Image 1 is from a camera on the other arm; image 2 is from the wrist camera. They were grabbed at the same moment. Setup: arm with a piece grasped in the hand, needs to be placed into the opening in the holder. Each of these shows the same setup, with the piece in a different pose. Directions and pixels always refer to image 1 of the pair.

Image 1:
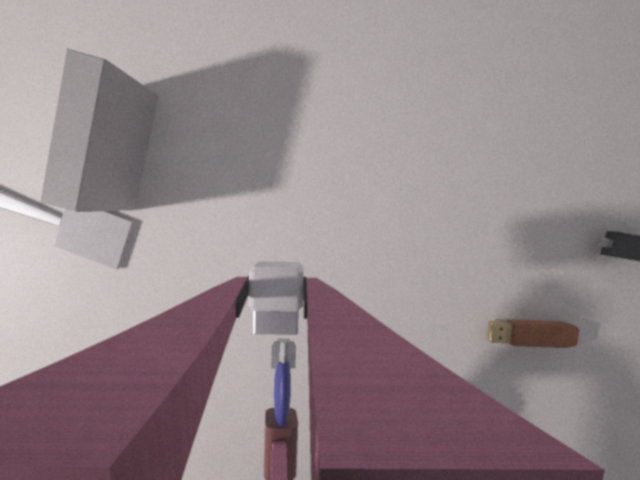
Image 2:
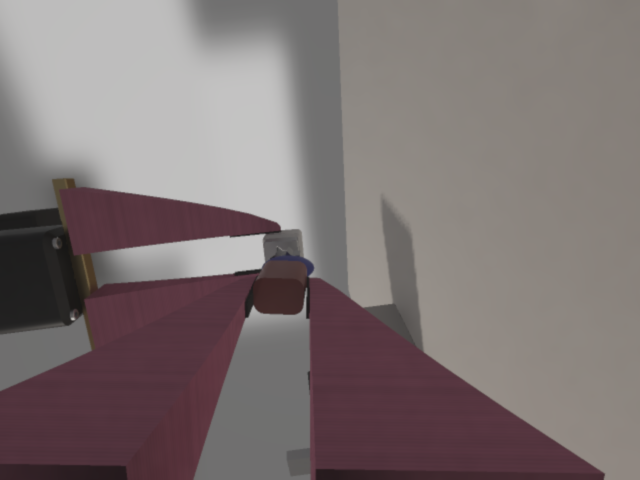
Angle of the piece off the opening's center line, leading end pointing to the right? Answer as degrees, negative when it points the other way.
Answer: 1
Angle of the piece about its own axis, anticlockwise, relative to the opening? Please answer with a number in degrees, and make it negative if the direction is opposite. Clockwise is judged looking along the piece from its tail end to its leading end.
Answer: -6
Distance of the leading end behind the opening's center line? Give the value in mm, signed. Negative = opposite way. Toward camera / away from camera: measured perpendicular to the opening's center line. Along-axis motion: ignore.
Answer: 5.3

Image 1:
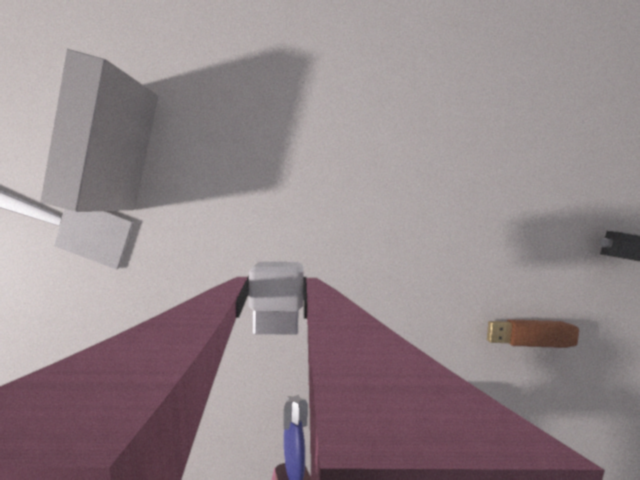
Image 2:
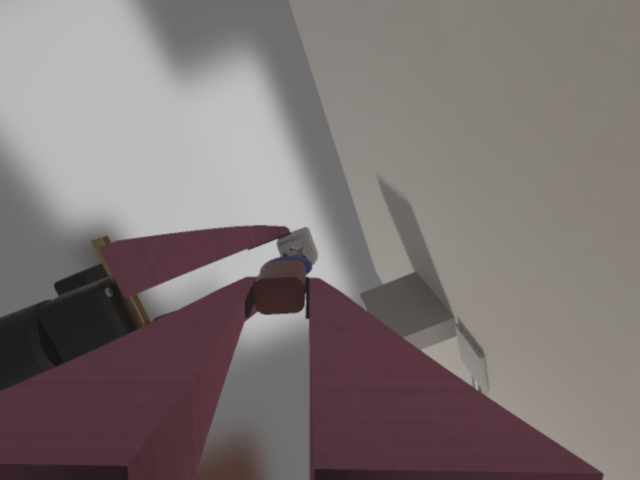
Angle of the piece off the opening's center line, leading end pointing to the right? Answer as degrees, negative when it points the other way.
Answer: 0
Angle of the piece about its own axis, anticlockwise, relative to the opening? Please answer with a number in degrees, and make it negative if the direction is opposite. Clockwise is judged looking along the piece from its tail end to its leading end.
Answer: -16
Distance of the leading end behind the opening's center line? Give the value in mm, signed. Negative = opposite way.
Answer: 0.1

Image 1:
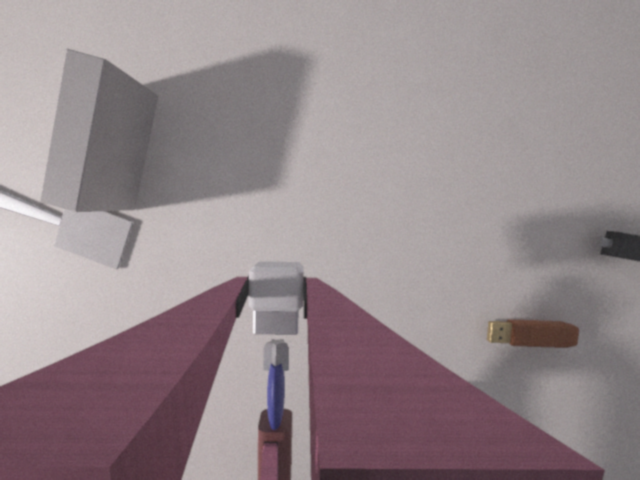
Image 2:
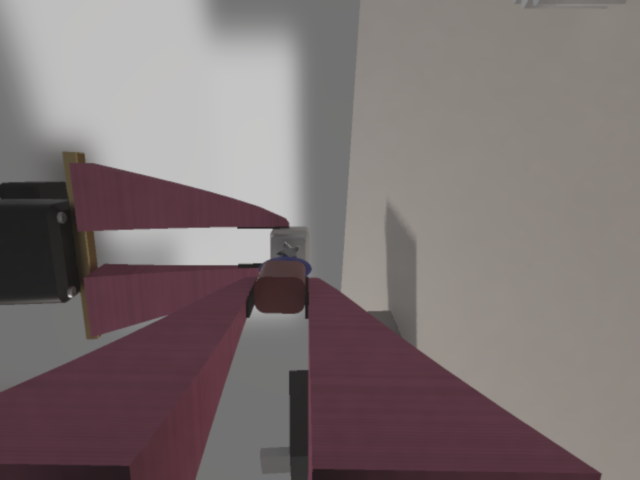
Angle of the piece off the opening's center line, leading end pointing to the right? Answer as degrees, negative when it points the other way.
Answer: 0
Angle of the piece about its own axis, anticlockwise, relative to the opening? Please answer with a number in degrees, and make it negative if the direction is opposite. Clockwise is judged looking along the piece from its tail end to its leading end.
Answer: 0
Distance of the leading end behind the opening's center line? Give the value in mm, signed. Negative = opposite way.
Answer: 0.0

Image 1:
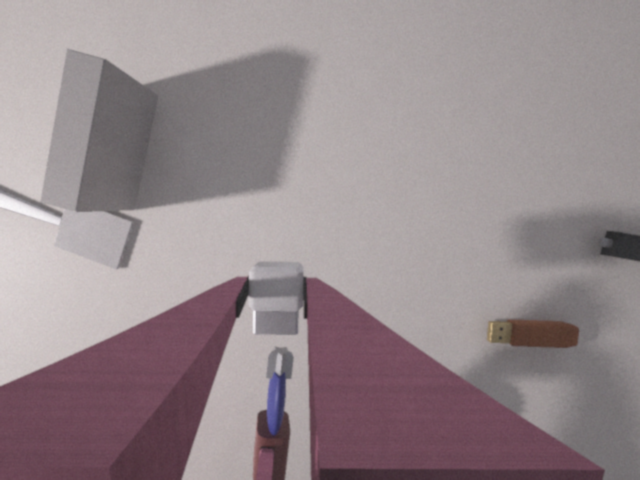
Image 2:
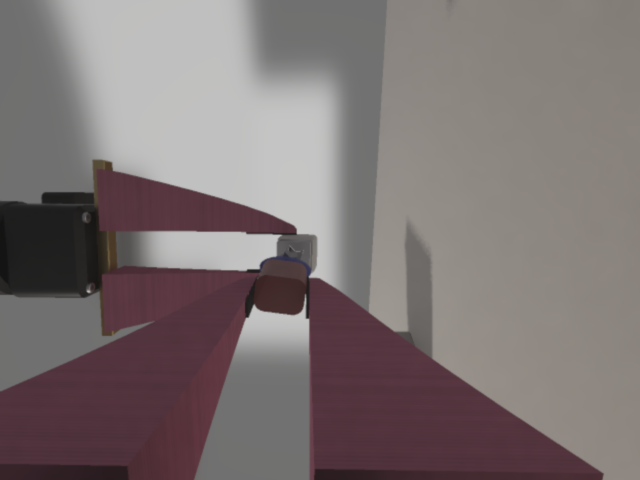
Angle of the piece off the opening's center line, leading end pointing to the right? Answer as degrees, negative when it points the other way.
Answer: 5
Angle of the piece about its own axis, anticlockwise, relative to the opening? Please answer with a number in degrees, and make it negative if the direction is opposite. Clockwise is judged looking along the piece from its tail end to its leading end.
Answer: -7
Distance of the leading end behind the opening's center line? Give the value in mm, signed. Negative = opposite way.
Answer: -1.3

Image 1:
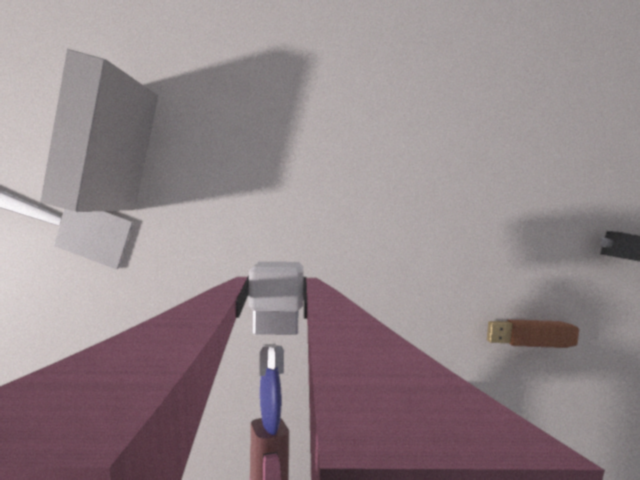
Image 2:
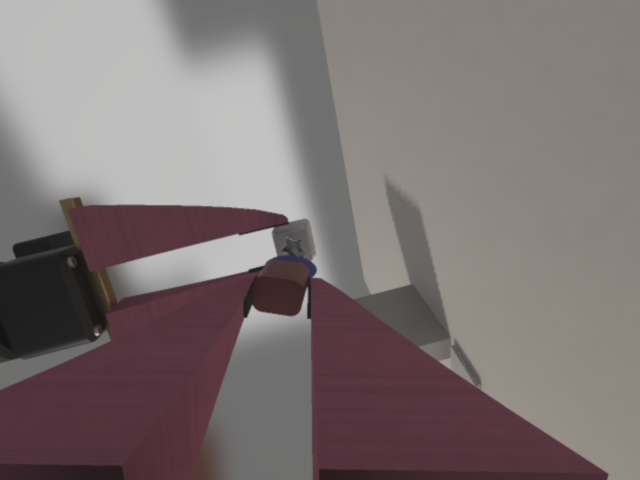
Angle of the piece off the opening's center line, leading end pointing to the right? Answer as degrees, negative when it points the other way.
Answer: 0
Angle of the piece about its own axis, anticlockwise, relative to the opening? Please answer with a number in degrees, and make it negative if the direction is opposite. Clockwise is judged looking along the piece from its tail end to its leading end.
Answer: -19
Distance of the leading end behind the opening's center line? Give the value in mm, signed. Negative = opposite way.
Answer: 1.7
